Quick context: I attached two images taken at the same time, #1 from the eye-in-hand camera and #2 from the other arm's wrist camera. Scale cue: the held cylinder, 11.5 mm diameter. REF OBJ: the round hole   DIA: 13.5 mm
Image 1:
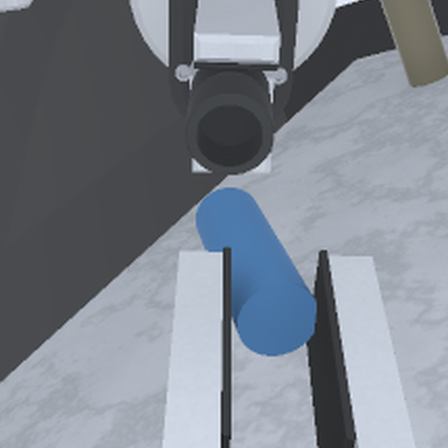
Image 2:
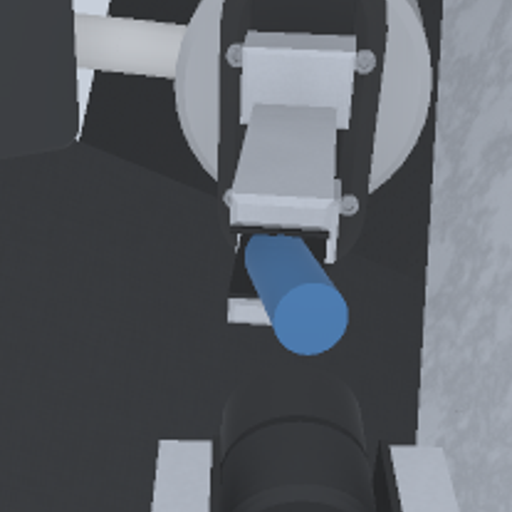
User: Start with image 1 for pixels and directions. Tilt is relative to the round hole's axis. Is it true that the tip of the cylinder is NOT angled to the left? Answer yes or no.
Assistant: no
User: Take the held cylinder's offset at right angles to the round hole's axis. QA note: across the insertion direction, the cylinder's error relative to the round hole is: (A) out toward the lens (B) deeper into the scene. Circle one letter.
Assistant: B
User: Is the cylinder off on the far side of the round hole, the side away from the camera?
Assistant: Yes
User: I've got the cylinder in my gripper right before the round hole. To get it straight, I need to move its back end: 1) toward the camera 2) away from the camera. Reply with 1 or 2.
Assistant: 2
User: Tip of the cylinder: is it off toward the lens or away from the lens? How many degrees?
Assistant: Away from the lens, 6.7°
